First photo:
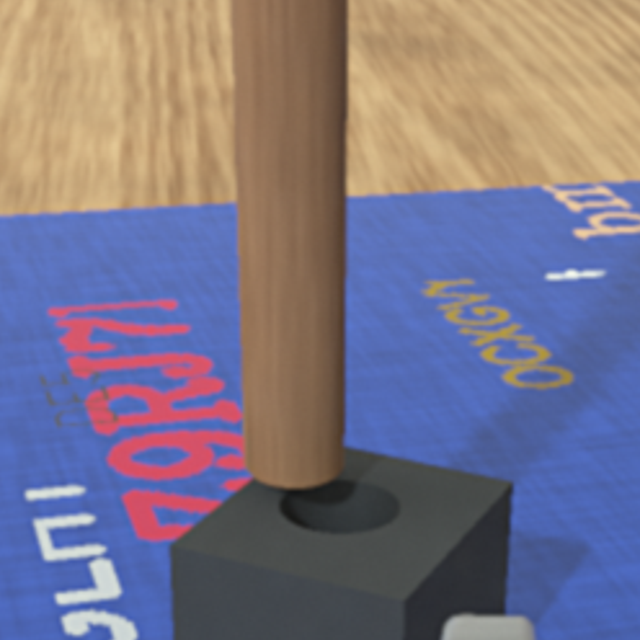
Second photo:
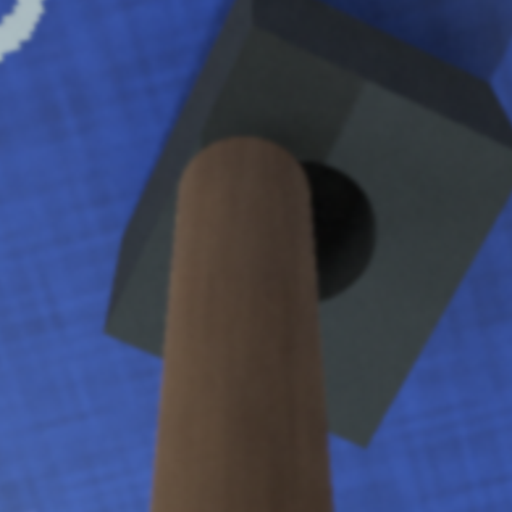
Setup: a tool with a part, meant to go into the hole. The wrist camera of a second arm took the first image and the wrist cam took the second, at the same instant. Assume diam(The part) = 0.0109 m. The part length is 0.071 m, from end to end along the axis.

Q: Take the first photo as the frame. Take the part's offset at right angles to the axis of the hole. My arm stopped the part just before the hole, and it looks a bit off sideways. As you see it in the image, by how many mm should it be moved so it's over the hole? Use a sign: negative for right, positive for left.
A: -4.9 mm

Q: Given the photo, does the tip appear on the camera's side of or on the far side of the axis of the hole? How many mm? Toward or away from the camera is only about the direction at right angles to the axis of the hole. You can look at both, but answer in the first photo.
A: Far side, 4.3 mm

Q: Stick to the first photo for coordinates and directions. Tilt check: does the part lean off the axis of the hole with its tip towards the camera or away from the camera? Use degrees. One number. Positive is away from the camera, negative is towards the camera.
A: 5.6

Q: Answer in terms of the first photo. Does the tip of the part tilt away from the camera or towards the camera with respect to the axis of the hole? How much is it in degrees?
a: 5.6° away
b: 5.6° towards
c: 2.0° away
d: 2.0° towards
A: a

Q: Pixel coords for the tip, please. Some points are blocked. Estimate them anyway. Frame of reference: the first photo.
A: (294,461)

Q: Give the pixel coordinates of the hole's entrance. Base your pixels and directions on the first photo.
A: (340,506)

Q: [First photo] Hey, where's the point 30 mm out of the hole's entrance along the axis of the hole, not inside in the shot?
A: (342,234)

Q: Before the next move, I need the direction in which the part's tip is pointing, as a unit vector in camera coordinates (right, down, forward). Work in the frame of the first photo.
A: [-0.05, 0.83, 0.55]

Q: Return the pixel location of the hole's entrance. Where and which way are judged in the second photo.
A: (301,233)

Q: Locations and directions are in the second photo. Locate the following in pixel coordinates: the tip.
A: (243,198)

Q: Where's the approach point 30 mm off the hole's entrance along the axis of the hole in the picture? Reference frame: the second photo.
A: (315,380)

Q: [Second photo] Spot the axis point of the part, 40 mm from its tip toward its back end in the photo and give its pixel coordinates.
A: (242,463)

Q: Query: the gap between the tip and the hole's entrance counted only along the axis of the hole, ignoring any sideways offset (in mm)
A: 3.2 mm

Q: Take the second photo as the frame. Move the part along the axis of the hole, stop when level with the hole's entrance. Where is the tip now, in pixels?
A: (243,186)

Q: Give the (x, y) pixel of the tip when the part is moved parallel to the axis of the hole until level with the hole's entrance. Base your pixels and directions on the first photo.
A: (294,488)
